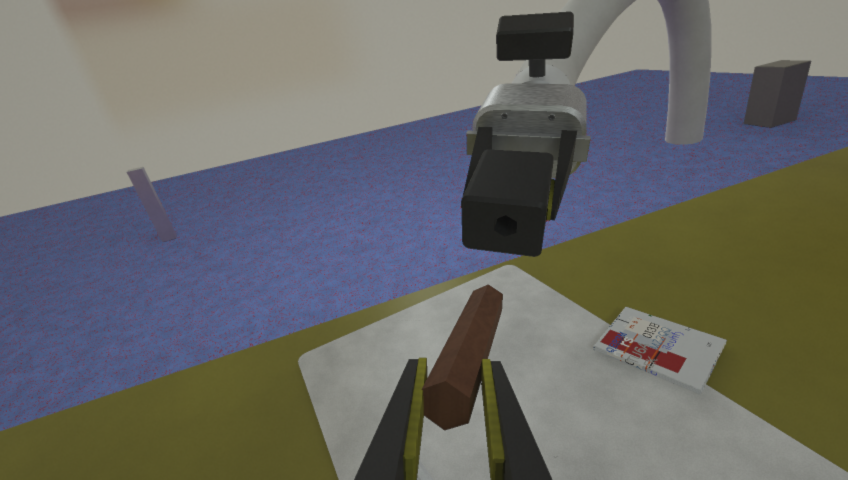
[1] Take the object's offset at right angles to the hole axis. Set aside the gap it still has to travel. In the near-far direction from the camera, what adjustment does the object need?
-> Move it farther from the camera.
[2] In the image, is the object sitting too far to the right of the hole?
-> Yes
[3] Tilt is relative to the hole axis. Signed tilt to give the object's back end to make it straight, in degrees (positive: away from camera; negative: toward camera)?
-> +23°
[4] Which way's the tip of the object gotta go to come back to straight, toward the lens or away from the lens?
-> Toward
